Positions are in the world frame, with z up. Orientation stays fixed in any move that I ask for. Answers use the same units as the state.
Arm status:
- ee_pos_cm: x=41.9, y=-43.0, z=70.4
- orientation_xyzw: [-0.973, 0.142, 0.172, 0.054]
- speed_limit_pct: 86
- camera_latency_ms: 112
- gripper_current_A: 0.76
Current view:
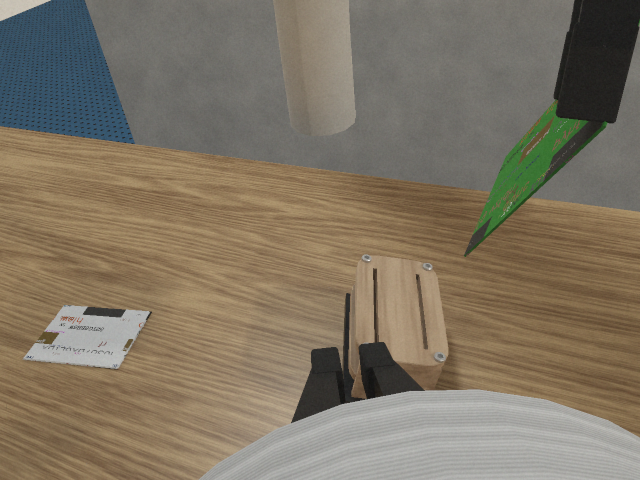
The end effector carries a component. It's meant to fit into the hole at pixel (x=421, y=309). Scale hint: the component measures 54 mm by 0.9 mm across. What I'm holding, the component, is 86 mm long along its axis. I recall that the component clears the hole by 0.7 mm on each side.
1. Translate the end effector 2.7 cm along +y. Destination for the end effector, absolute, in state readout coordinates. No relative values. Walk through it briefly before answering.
Now at x=41.9, y=-43.0, z=70.4
Move by x=0.0, y=2.7, z=0.0
x: 41.9 + 0.0 = 41.9
y: -43.0 + 2.7 = -40.3
z: 70.4 + 0.0 = 70.4
Answer: x=41.9, y=-40.3, z=70.4
